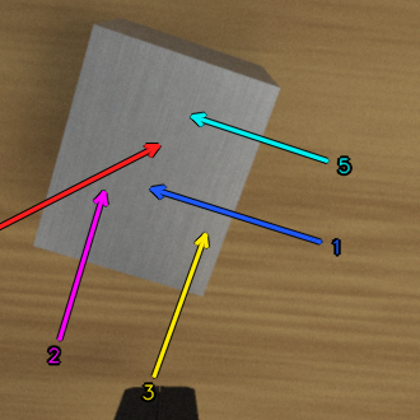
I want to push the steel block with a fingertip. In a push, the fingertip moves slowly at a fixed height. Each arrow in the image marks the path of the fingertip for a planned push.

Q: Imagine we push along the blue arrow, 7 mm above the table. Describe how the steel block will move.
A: It slides, and turns clockwise by about 40° (seen from above).

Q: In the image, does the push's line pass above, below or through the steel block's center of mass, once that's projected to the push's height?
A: Below it

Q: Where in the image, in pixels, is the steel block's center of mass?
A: [159, 147]

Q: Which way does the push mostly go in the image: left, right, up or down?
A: left
